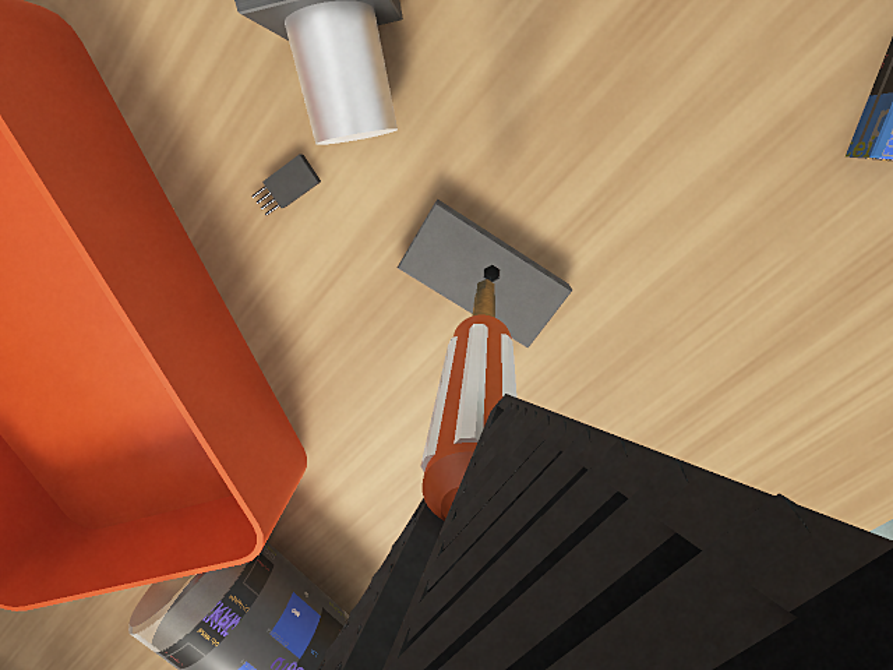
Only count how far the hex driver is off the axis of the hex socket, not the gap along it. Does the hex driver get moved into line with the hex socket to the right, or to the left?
right

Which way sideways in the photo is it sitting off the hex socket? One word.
left

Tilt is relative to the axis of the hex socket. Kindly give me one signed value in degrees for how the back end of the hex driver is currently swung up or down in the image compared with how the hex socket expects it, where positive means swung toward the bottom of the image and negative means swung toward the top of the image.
+2°

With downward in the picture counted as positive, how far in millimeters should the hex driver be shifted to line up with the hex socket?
+1.6 mm
